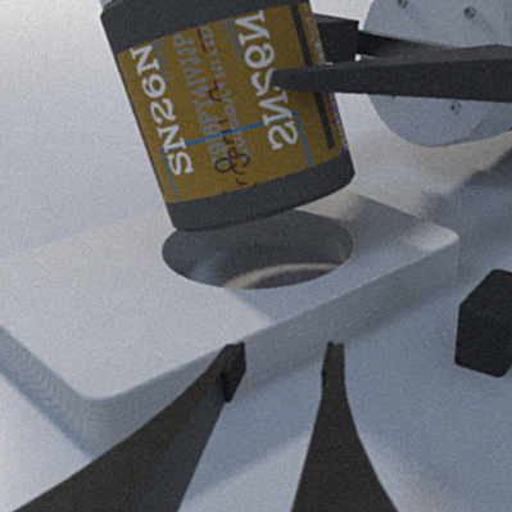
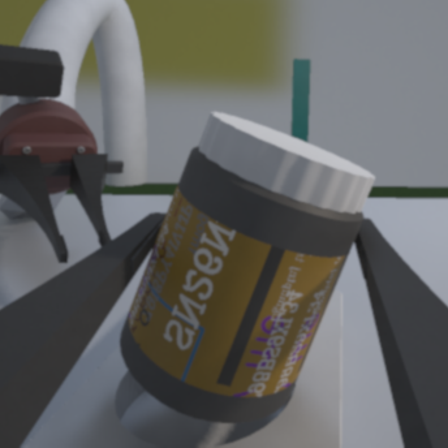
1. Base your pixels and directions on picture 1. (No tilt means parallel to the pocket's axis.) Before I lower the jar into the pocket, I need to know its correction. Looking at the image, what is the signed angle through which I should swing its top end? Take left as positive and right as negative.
-14°
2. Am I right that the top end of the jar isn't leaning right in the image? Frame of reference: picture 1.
Yes
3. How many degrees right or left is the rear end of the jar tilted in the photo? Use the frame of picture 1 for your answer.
14° left.
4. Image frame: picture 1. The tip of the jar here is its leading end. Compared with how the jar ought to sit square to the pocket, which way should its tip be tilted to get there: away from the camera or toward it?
Away from the camera
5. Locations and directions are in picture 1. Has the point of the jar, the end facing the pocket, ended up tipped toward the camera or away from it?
Toward the camera
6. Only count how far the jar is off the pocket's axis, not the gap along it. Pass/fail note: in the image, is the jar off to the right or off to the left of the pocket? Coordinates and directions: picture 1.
Off to the right
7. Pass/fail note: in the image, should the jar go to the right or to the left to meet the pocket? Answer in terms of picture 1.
To the left
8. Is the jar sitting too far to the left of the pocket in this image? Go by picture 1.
No
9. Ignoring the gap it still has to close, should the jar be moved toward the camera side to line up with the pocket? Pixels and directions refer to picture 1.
Yes
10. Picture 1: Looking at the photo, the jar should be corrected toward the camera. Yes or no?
Yes
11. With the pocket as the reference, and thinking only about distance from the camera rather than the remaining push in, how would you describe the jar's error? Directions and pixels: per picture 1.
Further from the camera than the target
